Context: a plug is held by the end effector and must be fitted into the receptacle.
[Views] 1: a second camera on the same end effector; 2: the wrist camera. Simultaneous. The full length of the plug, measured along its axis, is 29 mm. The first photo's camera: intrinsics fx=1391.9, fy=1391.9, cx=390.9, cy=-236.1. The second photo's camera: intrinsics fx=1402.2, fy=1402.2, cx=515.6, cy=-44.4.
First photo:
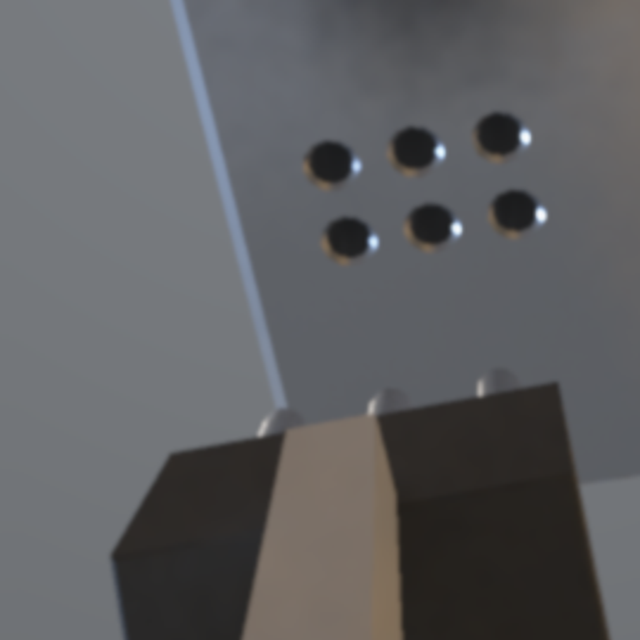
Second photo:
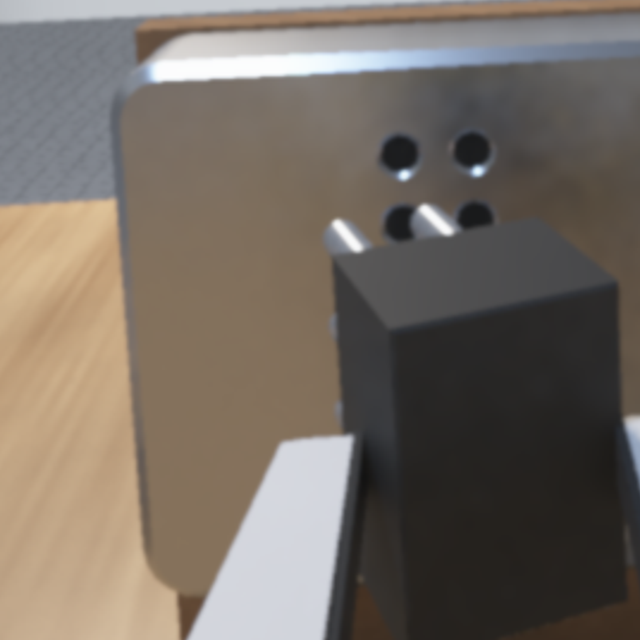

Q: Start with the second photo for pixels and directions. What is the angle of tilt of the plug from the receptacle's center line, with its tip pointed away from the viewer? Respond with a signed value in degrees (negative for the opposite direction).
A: -0.3
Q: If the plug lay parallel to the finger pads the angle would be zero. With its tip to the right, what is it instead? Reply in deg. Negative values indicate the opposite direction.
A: -19.9
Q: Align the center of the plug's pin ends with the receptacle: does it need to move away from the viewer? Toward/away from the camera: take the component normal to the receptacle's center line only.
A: Yes
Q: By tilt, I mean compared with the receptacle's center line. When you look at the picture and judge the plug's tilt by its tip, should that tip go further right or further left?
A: The tip should go further right.
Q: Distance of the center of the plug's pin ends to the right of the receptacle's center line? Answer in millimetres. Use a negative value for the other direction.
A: -4.2
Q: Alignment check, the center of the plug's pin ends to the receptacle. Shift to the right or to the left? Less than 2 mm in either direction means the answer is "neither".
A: Right
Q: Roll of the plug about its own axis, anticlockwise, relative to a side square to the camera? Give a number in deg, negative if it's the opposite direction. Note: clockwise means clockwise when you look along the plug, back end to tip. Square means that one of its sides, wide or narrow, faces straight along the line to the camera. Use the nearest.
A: -31.9
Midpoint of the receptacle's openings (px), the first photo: (423, 189)
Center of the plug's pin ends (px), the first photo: (402, 467)
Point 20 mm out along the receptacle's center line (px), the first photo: (418, 323)
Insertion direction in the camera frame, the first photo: [0.04, -0.23, 0.97]
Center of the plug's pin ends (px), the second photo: (389, 315)
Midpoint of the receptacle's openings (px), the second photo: (439, 223)
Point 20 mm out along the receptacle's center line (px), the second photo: (437, 288)
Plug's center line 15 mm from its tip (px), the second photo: (446, 387)
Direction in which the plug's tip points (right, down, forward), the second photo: [-0.38, -0.14, 0.91]
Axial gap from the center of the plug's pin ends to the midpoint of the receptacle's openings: 30.7 mm
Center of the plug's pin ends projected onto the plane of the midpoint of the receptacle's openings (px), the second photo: (402, 211)
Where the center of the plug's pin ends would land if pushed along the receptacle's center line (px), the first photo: (414, 230)
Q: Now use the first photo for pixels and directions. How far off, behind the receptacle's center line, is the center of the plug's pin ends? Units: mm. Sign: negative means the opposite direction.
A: 4.3
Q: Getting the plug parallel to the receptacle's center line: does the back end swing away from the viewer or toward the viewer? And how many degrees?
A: 19.9° away
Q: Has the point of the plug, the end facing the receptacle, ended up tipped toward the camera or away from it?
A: Away from it
